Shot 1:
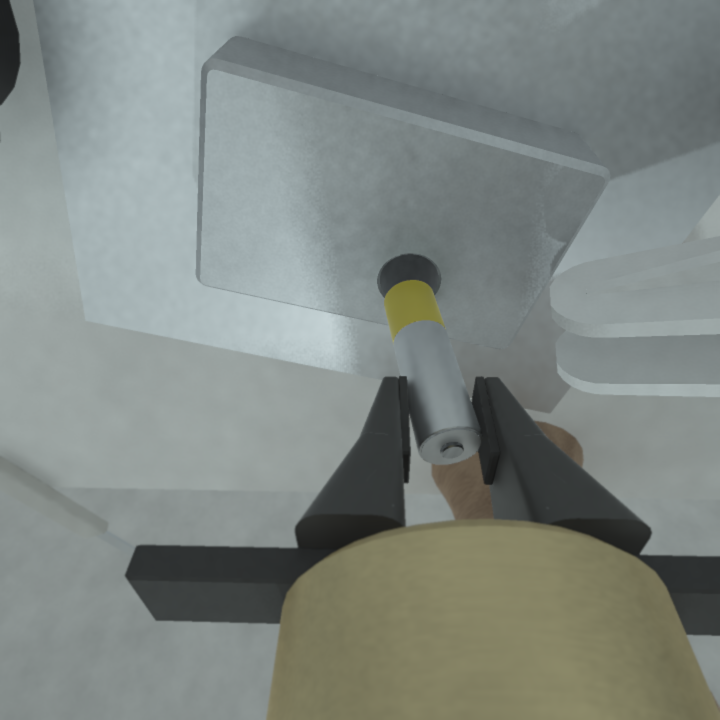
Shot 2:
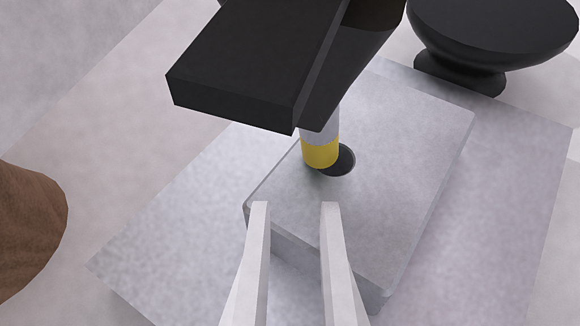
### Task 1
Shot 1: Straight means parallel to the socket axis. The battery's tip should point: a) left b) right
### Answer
b
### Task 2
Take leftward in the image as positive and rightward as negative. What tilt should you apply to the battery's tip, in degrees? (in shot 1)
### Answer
-8.2°
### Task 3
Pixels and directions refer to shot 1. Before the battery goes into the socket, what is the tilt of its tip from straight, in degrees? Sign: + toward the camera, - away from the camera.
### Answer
+4.5°
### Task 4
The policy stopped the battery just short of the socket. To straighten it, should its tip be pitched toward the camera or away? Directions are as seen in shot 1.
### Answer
Its tip should be pitched away from the camera.
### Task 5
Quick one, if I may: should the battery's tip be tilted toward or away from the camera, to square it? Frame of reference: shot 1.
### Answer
Away
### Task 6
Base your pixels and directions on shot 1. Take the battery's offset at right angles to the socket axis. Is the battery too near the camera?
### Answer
No
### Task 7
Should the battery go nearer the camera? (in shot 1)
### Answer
Yes
